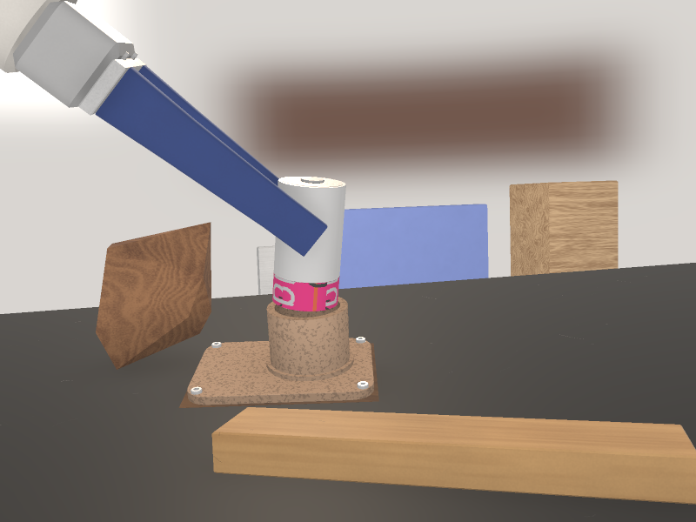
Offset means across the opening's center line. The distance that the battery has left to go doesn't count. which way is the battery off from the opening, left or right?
left
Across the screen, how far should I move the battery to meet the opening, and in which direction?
1 mm to the right
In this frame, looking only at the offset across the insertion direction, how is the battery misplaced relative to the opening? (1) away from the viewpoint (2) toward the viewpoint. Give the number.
2
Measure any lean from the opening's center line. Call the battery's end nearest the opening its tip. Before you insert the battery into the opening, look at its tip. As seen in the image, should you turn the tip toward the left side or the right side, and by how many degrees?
The right side, 6 degrees
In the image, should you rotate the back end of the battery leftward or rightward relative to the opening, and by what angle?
Leftward, 6°
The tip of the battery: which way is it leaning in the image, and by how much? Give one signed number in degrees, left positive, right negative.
6°
